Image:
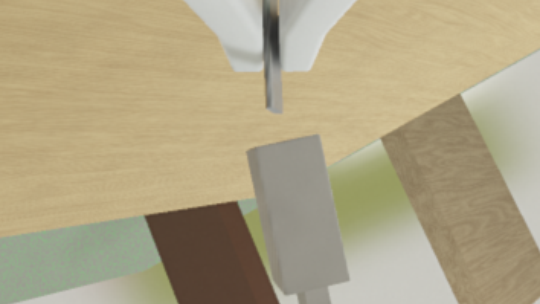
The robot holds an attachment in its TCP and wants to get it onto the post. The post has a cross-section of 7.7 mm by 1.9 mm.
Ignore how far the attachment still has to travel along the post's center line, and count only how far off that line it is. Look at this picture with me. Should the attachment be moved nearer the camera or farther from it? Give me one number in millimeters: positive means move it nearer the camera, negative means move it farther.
-27.5 mm
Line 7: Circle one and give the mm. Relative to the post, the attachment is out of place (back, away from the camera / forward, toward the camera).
Forward, toward the camera, 27.5 mm
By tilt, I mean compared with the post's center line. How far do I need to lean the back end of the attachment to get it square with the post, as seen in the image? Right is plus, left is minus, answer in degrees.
-9°
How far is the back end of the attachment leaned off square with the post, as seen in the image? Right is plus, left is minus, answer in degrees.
9°
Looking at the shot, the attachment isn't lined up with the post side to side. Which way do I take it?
Left
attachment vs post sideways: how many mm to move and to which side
0.8 mm, left
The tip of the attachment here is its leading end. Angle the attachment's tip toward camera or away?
away
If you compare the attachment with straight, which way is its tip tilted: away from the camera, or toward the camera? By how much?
Toward the camera, 7 degrees
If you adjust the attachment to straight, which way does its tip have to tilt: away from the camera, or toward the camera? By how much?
Away from the camera, 7 degrees
